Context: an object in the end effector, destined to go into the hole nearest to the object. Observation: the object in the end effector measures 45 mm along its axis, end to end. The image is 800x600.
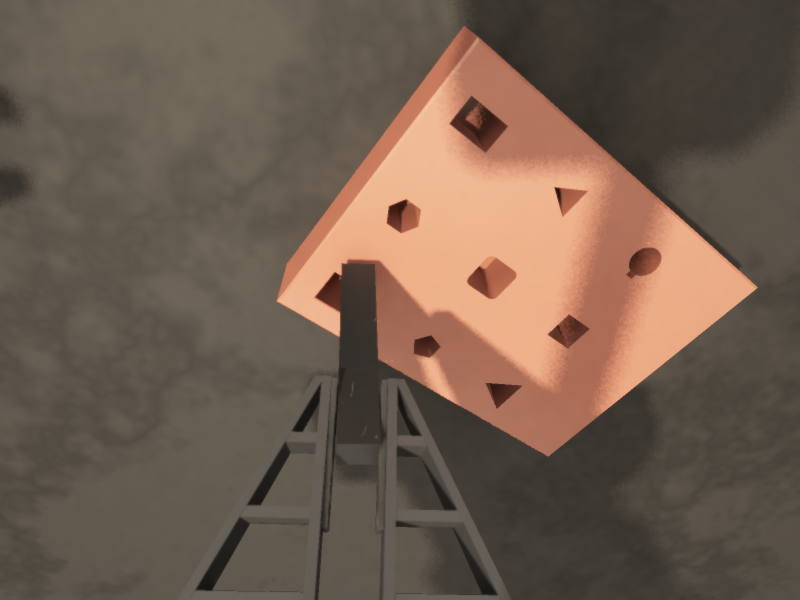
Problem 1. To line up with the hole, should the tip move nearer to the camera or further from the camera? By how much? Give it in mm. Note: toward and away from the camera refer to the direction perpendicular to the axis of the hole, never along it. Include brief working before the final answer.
Tip at [357, 275], hole at [339, 294]
Gap along the axis ≈ 2.2 mm
Pushed straight in, it lands at [357, 271]
Its miss has a component of 24.7 px nearer to the camera
Scale that way ≈ 3.61 px/mm
Offset = 24.7 / 3.61 = 6.8 mm
=> 6.8 mm further
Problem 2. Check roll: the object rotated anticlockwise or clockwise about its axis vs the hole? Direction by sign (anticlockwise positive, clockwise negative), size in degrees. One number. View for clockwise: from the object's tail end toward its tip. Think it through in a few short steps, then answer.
Across its tip, its midline runs from [341, 275] to [374, 276]
Matched to the hole, that would run from [344, 268] to [370, 282]
So it's rolled about 33° anticlockwise
=> 33
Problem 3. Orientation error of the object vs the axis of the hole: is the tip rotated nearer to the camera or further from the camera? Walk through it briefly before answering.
Tip at [357, 275]
30 mm back along its center line: [357, 382]
If it were straight, that would be at [354, 354]
The difference has a component of 31.5 px further from the camera
At about 4.09 px/mm, that's 31.5 / 4.09 = 7.7 mm
Its tail end leans asin(7.7 / 30) = 15° that way, so its tip points nearer to the camera
=> nearer
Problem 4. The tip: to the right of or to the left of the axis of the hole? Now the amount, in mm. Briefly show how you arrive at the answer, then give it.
Tip at [357, 275], hole at [339, 294]
Gap along the axis ≈ 2.2 mm
Pushed straight in, it lands at [357, 271]
Its miss has a component of 16.6 px to the right
Scale that way ≈ 4.2 px/mm
Offset = 16.6 / 4.2 = 4.0 mm
=> 4.0 mm right
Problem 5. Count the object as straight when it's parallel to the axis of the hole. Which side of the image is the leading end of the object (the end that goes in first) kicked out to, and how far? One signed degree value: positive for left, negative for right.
2°
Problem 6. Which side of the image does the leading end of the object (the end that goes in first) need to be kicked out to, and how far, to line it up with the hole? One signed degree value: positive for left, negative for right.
-2°
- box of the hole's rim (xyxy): [314, 272, 364, 315]
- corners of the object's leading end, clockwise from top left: [341, 263], [375, 264], [373, 287], [341, 286]
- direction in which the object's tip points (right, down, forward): [-0.05, -0.73, 0.68]
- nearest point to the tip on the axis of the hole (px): [339, 299]
